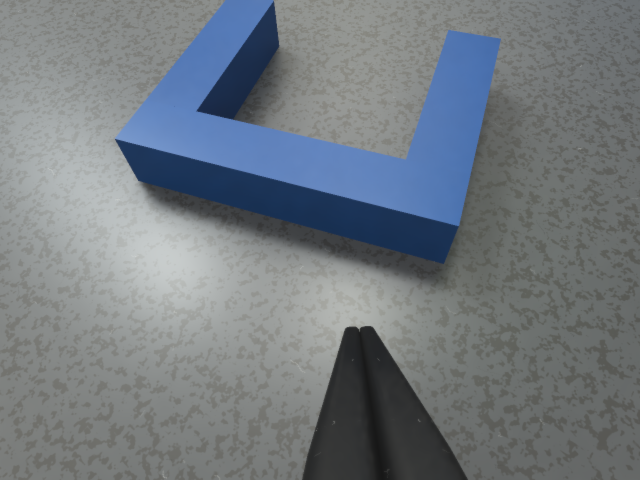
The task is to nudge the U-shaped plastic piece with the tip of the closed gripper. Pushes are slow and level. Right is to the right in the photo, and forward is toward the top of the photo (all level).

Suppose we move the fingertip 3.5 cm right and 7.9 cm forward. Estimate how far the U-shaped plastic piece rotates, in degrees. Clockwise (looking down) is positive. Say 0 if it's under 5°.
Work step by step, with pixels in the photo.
The push goes from (359, 337) to (431, 163).
In the photo, it goes mostly up.
The center of mass is at (312, 127).
The push's line passes right of the center of mass.
Pushing up, right of the center of mass, turns it counterclockwise.
Answer: -20
